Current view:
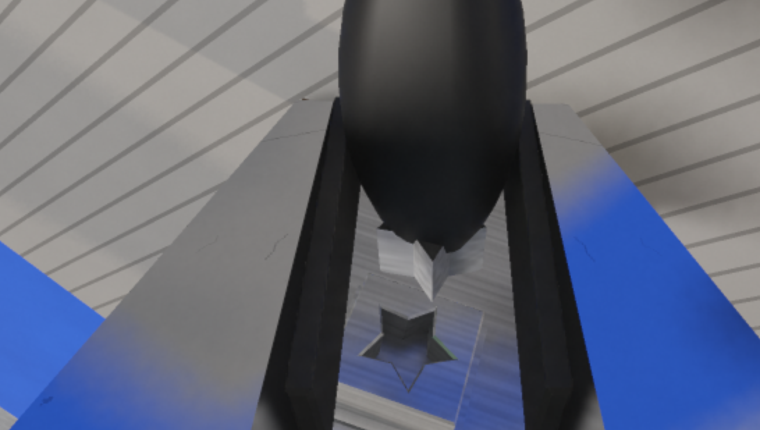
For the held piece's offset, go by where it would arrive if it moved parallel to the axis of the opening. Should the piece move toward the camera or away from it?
away

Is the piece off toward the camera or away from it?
toward

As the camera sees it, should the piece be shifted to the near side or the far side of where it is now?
the far side

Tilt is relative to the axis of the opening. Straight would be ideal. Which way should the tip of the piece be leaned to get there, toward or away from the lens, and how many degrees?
Toward the lens, 4°

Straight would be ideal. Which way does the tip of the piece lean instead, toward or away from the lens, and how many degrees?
Away from the lens, 4°

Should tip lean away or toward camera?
toward

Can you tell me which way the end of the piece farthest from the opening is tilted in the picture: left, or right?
Left

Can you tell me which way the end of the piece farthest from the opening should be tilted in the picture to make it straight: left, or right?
Right

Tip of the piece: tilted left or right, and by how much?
Right by 8°
